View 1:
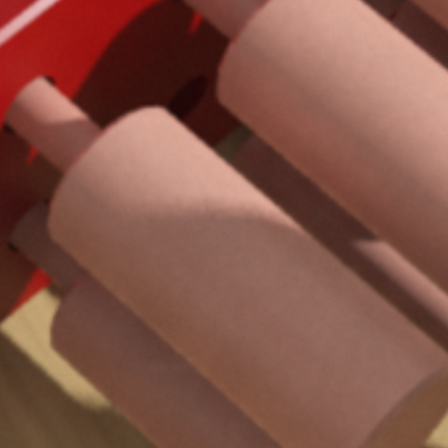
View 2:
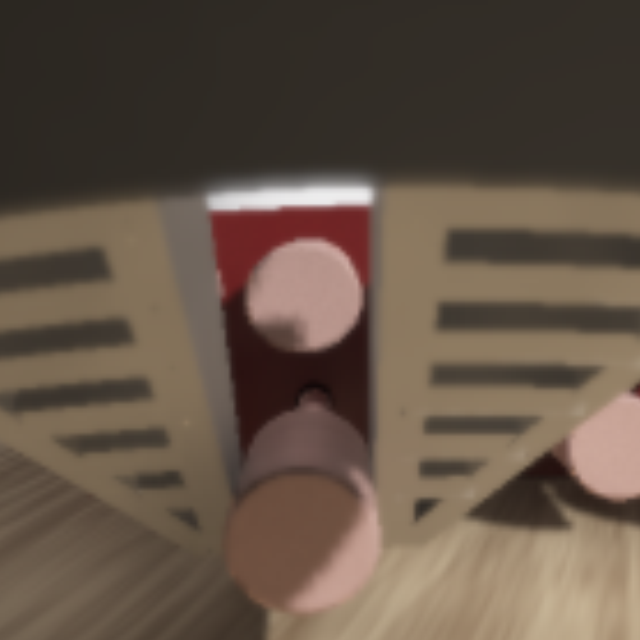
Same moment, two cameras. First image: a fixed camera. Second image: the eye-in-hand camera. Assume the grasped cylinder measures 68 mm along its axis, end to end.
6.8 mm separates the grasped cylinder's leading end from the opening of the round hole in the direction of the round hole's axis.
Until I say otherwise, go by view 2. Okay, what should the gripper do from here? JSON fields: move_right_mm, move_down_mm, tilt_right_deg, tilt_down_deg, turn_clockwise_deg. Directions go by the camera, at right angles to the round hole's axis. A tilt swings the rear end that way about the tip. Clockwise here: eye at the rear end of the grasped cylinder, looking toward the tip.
{"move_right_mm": -0.1, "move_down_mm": 0.5, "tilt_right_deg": 0, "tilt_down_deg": 0, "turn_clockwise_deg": 0}
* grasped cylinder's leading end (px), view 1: [250, 149]
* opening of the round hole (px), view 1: [186, 100]
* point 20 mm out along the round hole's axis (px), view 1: [374, 262]
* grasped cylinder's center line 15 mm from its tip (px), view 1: [394, 273]
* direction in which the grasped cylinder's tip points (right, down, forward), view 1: [-0.69, -0.64, 0.33]
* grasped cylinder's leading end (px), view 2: [314, 404]
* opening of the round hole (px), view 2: [314, 400]
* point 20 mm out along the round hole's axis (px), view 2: [311, 425]
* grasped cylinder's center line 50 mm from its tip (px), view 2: [305, 490]
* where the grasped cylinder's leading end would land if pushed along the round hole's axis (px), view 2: [315, 396]
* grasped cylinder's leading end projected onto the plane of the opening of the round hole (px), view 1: [187, 95]
